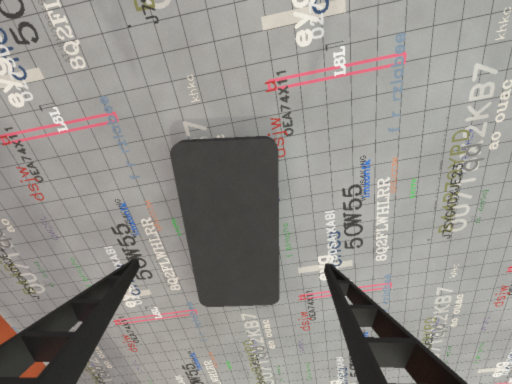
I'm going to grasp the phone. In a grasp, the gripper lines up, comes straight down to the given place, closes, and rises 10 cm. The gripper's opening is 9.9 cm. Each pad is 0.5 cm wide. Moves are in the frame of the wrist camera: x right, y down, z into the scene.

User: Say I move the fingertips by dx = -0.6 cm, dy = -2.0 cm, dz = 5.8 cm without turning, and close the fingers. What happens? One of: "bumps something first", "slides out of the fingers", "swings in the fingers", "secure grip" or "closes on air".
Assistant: secure grip
